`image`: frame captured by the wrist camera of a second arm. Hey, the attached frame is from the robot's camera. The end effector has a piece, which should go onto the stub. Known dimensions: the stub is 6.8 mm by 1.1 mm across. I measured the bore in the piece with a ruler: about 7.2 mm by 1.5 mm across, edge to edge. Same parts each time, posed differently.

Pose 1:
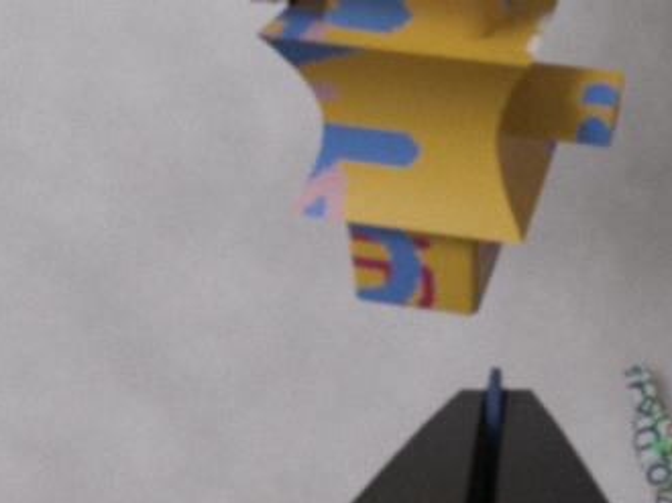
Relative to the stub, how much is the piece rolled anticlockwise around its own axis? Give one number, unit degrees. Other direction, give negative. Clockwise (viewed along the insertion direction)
-8.9

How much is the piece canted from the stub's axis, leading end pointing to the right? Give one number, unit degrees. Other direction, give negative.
-1.0

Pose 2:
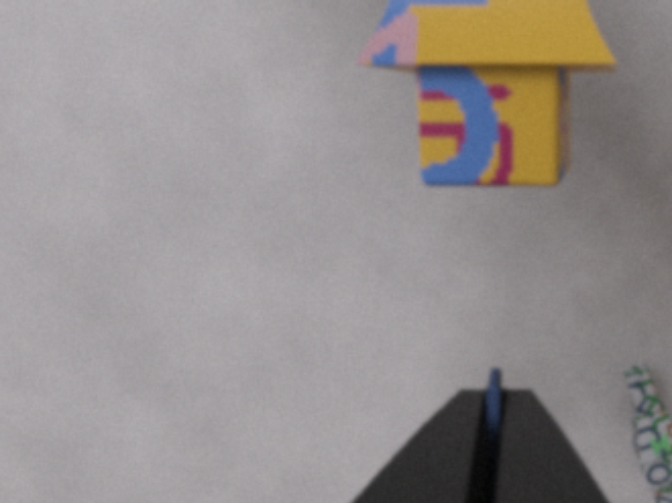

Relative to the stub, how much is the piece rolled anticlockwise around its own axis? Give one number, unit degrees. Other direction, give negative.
-4.4

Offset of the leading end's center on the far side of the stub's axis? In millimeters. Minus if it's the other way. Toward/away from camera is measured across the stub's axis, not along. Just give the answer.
-3.6

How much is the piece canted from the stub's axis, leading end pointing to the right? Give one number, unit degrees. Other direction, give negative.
0.0

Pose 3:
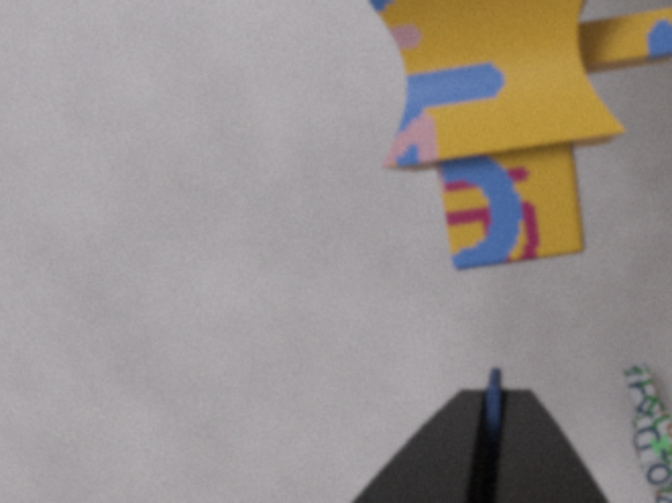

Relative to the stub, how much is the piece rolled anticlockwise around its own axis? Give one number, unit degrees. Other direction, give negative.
0.0

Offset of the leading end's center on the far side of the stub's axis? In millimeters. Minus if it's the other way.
-3.0

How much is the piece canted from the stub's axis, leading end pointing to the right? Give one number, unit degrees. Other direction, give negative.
7.6
